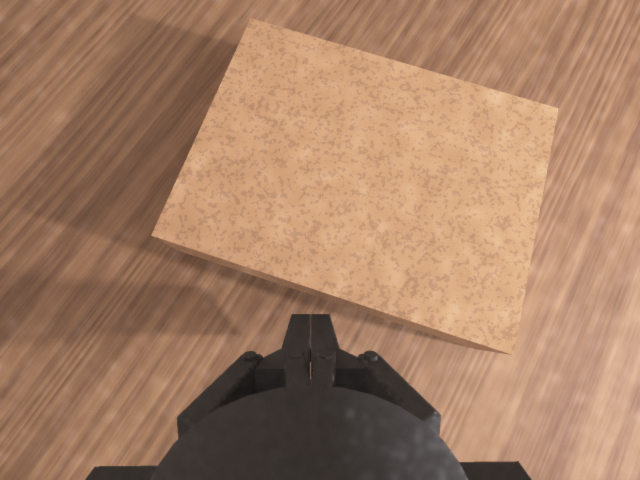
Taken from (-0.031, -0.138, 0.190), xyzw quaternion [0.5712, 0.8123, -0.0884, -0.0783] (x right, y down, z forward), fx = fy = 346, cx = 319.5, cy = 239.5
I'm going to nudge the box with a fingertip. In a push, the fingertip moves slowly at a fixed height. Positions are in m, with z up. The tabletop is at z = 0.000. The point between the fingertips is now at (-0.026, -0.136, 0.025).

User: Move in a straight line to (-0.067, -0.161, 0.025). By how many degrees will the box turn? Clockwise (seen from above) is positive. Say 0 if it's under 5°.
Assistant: 16
